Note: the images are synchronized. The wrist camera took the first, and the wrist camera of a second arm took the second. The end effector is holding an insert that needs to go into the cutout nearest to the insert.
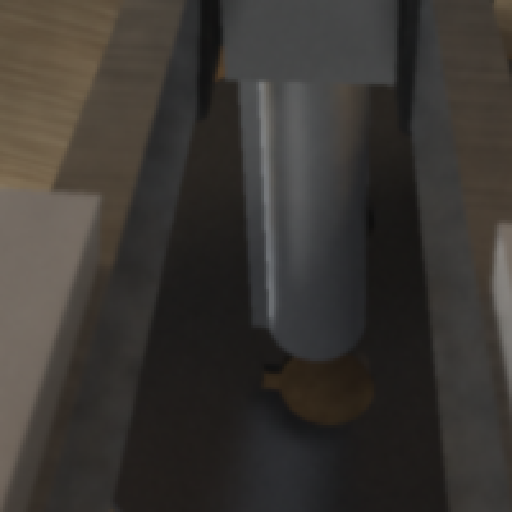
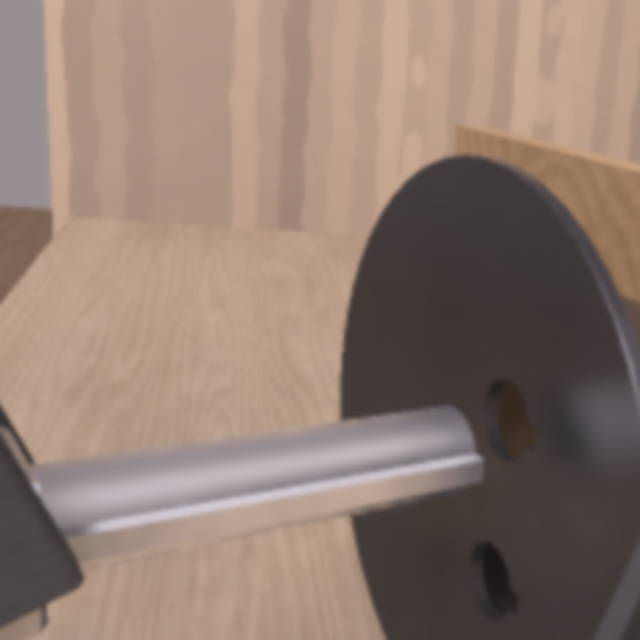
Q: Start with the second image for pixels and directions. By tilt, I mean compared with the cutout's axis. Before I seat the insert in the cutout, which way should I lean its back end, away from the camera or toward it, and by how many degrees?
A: Away from the camera, by 2 degrees.
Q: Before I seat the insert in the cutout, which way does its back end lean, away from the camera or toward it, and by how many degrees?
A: Toward the camera, by 2 degrees.
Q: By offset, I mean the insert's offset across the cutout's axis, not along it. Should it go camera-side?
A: No.
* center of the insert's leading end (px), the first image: (316, 318)
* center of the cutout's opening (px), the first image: (326, 380)
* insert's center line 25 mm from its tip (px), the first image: (315, 214)
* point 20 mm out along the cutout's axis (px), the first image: (333, 304)
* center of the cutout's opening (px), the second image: (505, 420)
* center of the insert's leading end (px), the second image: (452, 449)
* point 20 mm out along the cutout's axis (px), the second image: (401, 433)
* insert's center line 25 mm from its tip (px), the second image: (309, 474)
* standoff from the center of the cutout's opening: 11 mm
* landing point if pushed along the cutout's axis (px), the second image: (510, 441)
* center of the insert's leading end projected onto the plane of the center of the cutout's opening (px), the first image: (313, 360)
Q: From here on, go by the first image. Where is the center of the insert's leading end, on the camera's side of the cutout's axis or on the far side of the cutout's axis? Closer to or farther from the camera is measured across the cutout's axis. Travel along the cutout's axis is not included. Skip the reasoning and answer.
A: far side
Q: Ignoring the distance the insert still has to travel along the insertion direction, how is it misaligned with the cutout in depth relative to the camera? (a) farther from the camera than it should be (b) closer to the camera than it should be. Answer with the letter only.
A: a
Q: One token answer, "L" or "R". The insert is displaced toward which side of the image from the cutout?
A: L
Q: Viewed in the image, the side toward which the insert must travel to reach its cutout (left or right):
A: Right
